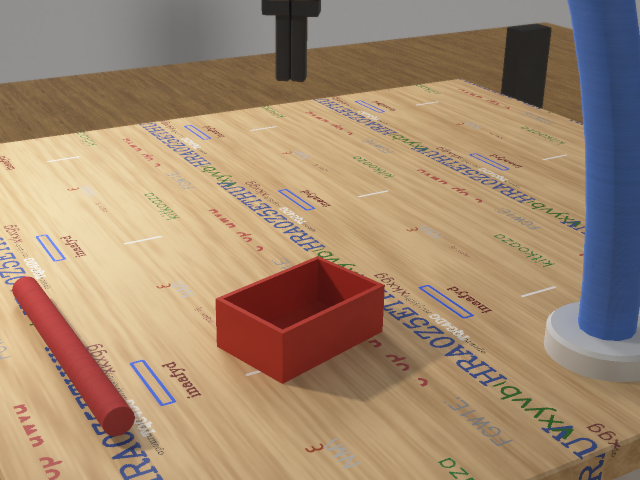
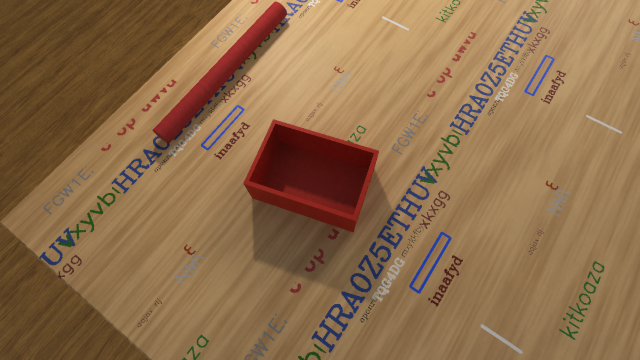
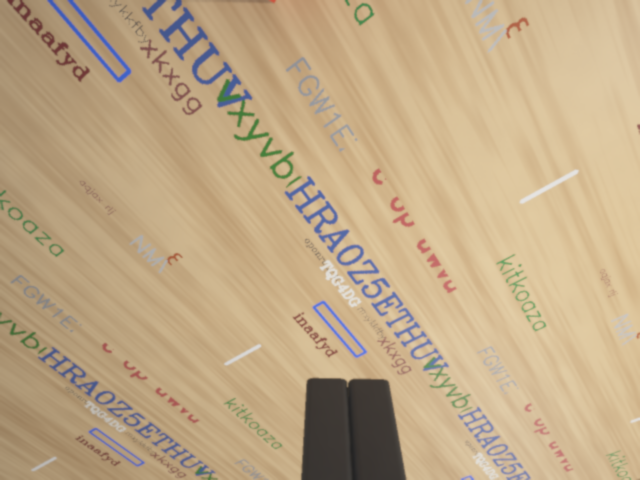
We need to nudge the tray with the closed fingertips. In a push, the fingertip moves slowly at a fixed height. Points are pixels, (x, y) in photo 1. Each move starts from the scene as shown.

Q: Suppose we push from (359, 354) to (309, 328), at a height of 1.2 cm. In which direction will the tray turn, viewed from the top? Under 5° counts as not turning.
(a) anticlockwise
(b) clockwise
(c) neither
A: c

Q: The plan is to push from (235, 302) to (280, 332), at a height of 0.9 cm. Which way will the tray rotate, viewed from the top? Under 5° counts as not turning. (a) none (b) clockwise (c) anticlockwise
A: c

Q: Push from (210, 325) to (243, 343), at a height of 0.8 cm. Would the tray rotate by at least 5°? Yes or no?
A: Yes
